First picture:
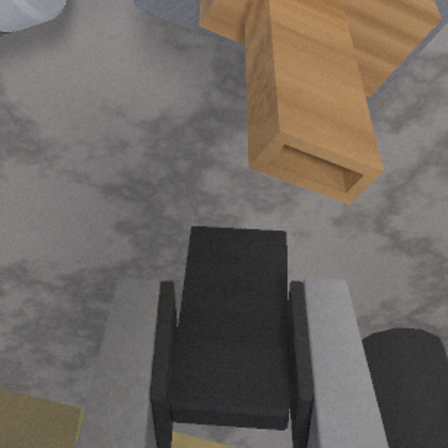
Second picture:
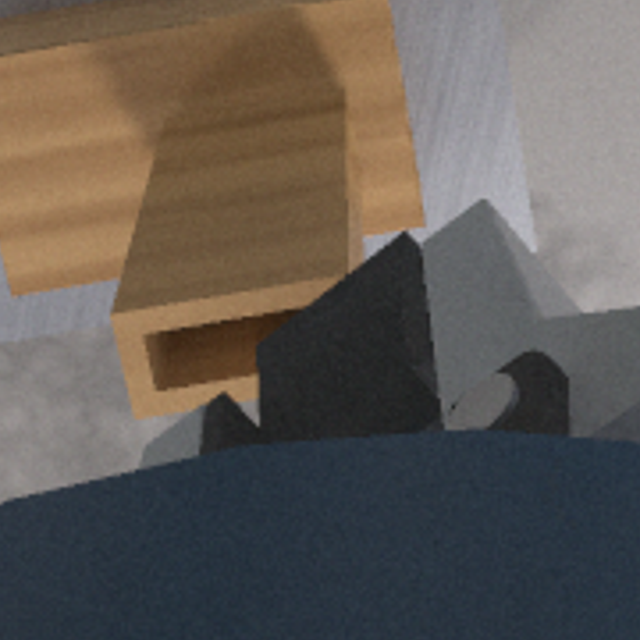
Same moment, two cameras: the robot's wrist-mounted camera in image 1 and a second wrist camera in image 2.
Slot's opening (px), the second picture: (240, 347)

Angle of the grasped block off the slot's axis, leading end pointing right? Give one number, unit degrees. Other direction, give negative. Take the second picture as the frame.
-4

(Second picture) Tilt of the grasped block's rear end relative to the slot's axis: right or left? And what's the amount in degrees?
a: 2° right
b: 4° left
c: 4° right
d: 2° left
c

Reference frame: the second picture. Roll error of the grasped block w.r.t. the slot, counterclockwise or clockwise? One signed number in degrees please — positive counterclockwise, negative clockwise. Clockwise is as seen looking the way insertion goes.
29

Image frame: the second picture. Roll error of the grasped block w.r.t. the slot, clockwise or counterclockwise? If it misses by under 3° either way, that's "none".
Counterclockwise
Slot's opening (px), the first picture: (316, 169)
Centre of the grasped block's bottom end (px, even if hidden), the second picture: (348, 304)

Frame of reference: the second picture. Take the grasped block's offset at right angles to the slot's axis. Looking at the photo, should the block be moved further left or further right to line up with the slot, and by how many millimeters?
Further left, 9.3 mm
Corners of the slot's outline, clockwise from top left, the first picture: (284, 144), (364, 175), (346, 193), (267, 164)
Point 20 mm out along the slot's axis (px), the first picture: (330, 276)
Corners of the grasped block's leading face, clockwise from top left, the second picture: (266, 342), (403, 235), (429, 265), (293, 371)
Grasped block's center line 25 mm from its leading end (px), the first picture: (229, 401)
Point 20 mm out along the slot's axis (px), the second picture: (226, 475)
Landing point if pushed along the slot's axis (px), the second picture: (347, 242)
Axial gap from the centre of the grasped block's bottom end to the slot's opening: 11.6 mm
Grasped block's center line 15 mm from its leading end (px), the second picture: (363, 399)
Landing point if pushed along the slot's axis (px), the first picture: (238, 177)
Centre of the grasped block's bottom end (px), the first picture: (238, 235)

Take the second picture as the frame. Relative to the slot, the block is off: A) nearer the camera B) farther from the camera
A

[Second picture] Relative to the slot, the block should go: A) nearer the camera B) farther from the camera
B
